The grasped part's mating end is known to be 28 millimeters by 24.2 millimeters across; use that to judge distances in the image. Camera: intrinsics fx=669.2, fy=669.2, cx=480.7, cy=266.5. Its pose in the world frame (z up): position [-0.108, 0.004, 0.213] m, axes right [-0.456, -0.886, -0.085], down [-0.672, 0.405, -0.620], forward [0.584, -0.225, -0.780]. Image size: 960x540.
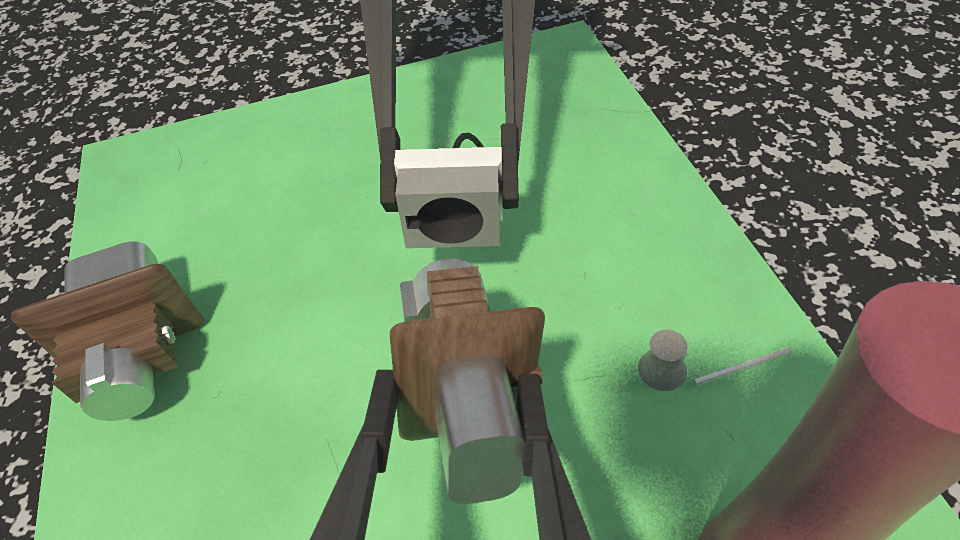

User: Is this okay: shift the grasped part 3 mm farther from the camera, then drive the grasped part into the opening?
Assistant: No. Swing the grasped part's tail end 10 deg left and 6 deg farther from the camera, pivoting on its tip. Turn it 5 deg counterclockwise, as seen from its tail end. Then make that move, and guide it straight in.
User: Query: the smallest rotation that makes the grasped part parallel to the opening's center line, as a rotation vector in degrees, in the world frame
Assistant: [-2, -4, -11]
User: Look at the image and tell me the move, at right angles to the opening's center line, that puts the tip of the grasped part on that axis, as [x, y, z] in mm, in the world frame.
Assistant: [0.0, 0.1, -2.7]
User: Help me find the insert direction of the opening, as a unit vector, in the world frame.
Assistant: [0.89, -0.45, -0.02]
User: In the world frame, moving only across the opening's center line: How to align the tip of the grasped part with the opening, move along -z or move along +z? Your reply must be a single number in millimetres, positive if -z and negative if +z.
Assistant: 3
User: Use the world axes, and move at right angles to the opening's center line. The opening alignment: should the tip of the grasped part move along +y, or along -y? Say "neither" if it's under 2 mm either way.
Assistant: neither
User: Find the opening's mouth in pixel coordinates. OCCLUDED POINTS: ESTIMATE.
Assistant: (449, 221)
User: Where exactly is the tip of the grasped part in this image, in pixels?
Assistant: (446, 282)
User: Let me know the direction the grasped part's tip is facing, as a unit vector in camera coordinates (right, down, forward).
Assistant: [-0.18, -0.70, 0.69]
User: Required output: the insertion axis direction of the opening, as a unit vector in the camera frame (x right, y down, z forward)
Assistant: [0.00, -0.77, 0.64]
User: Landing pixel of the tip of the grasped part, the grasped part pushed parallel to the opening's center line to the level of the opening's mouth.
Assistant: (449, 216)
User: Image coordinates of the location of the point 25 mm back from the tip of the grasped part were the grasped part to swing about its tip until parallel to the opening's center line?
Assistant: (444, 344)
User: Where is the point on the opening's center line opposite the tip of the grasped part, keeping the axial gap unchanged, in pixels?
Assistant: (447, 287)
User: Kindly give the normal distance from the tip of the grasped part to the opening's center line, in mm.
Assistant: 3
